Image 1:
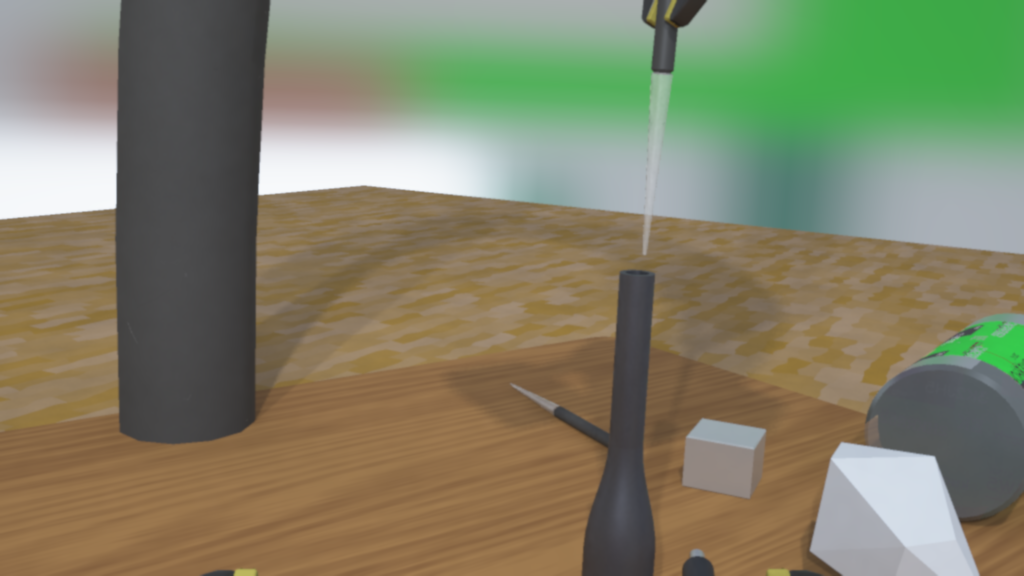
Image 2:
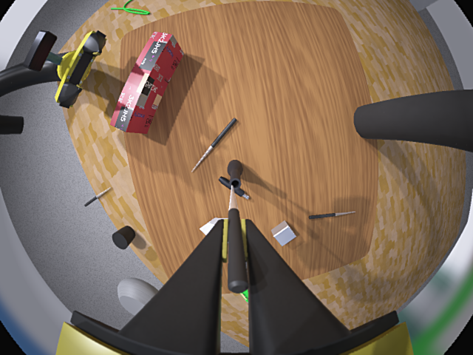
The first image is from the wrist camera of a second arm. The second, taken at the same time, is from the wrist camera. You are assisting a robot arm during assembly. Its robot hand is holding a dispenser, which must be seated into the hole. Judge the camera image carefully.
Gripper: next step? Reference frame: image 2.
Tilt the dispenser's rear end 3 degrees up in the image, pivoting on its tip. Move the dispenser 2.5 mm right. Then slide it straight in.

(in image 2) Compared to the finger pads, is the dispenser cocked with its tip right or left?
left

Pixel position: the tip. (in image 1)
(644, 254)

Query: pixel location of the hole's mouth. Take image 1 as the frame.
(637, 272)

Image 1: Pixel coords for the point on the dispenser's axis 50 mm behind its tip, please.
(662, 70)

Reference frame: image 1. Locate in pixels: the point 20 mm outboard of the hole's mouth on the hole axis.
(642, 201)

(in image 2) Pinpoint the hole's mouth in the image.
(235, 184)

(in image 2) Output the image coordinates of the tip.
(232, 185)

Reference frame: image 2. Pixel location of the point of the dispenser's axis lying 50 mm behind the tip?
(233, 213)

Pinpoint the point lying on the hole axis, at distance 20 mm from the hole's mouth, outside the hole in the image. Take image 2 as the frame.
(235, 190)

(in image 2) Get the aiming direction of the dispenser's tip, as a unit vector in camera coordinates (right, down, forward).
[-0.03, -0.21, 0.98]

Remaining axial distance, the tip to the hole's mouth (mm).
5.6 mm

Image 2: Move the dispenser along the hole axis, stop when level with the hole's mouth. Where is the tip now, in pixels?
(232, 184)

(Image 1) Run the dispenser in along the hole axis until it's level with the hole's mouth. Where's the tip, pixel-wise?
(643, 274)
